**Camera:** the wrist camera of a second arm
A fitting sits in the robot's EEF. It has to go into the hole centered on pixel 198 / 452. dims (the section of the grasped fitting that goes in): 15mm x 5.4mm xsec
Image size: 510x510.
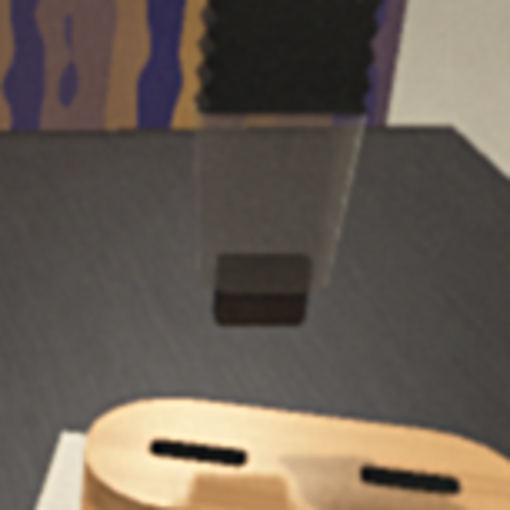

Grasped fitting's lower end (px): (258, 319)
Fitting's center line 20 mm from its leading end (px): (270, 202)
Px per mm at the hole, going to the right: 6.3
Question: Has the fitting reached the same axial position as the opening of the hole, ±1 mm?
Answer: No
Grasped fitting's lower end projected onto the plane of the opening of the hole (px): (246, 407)
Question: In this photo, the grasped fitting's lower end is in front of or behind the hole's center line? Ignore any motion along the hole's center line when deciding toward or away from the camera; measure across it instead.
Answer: Behind
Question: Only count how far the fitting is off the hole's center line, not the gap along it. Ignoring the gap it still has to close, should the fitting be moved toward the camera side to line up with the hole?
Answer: Yes
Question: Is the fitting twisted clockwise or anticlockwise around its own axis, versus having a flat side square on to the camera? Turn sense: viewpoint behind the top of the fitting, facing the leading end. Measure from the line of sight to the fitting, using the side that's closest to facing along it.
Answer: Anticlockwise
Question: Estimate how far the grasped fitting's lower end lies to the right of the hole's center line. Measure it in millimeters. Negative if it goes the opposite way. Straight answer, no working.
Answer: 6.9
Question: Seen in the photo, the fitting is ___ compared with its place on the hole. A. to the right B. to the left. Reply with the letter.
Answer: A
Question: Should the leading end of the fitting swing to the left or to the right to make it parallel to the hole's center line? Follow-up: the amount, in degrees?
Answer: 2 degrees left
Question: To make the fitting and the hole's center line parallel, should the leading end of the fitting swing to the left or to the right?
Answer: Left
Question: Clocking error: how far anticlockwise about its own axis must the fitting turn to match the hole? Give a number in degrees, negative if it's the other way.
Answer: -14
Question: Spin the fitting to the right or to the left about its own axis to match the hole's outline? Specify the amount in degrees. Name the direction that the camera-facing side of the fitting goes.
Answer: 14 degrees left
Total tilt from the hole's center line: 2 degrees
